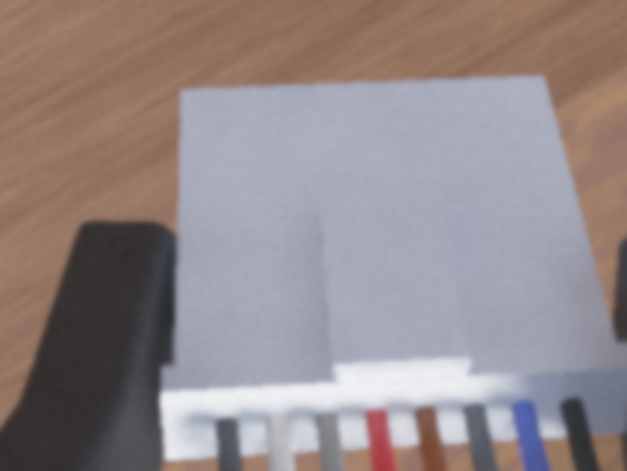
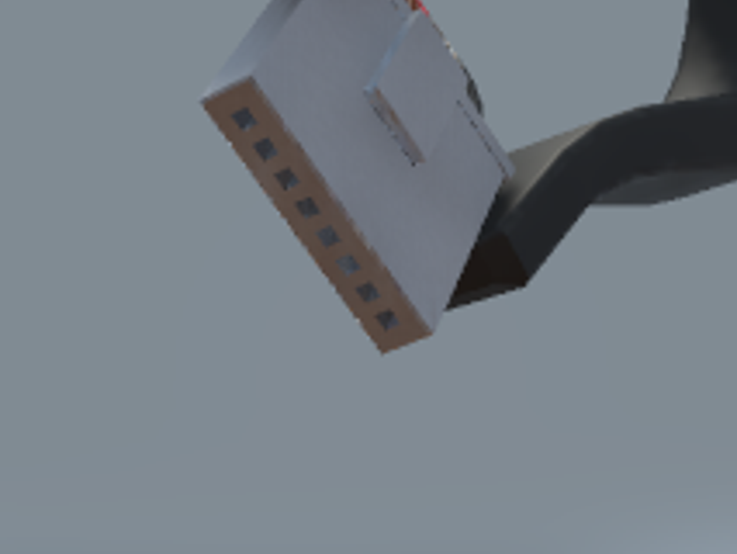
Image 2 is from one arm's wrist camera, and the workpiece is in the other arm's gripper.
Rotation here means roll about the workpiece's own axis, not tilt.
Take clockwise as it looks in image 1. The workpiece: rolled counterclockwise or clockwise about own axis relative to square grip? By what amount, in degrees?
1.6° clockwise
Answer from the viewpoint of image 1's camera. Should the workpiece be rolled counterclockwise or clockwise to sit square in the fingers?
Counterclockwise
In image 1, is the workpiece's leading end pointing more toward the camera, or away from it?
Away
